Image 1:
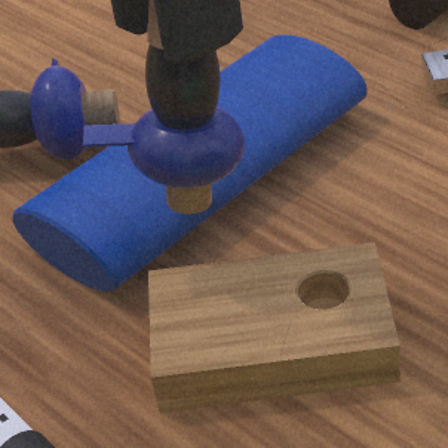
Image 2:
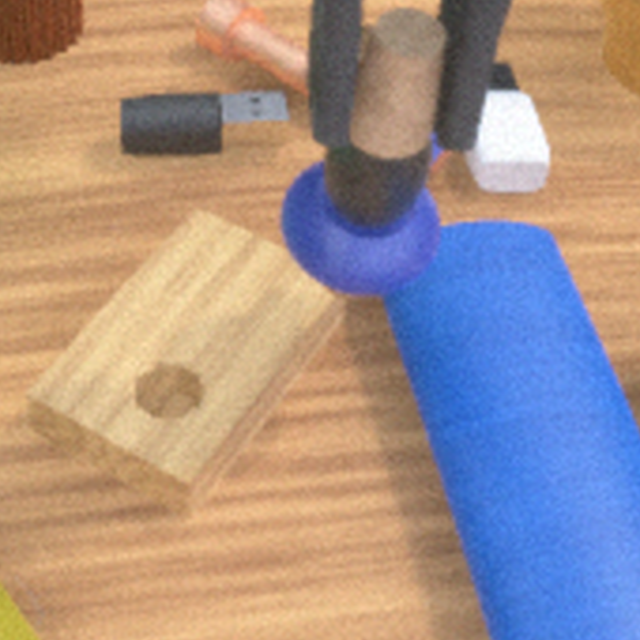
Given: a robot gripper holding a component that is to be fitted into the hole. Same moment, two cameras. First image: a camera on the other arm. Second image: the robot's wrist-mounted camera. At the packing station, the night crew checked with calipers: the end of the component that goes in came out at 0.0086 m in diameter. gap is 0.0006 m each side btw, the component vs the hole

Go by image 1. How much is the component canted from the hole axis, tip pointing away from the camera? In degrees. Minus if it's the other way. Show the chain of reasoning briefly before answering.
If it were straight, the component would be seen about 51° from end-on
It's seen about 58° from end-on
Its top leans 58 - 51 = 7° away from the camera, so its tip points towards the camera
=> -7
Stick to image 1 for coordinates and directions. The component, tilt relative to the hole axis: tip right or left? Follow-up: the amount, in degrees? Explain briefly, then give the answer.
Tip at (189, 202)
20 mm back along its center line: (184, 107)
If it were straight, that would be at (174, 115)
The difference has a component of 10.7 px right
At about 5.59 px/mm, that's 10.7 / 5.59 = 1.9 mm
Its top leans asin(1.9 / 20) = 5° that way, so its tip points left
=> Left, 5 degrees
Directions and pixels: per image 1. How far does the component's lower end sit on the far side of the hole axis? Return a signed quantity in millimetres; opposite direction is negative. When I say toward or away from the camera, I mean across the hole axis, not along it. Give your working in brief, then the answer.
Image 1: tip at (189, 202), hole at (323, 289)
Image 2: tip at (347, 275), hole at (167, 389)
Let g be the gap along the axis, d the offset away from image 1's camera, and s the offset to the right in image 1
s ≈ -23.2 mm
In image 1 it looks 18.4 mm out along the axis: 0.72 g + 0.69 d + 0.05 s = 18.4
In image 2 it looks 15.4 mm out along the axis: 0.59 g - 0.48 d - 0.65 s = 15.4
Solving: g = 12.8 mm, d = 15.0 mm
=> 15.0
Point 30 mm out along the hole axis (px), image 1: (314, 162)
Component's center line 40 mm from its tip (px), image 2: (397, 85)
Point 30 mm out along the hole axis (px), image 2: (162, 247)
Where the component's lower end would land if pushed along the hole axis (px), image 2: (339, 331)
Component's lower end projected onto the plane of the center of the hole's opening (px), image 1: (198, 251)
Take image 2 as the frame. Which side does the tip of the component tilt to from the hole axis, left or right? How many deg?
Left, 3 degrees
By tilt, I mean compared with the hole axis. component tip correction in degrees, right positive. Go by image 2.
3
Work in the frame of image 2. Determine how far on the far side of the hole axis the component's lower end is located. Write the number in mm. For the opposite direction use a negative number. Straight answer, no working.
12.8
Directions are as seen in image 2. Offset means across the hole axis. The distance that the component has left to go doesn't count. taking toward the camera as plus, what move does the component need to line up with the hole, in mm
+12.8 mm
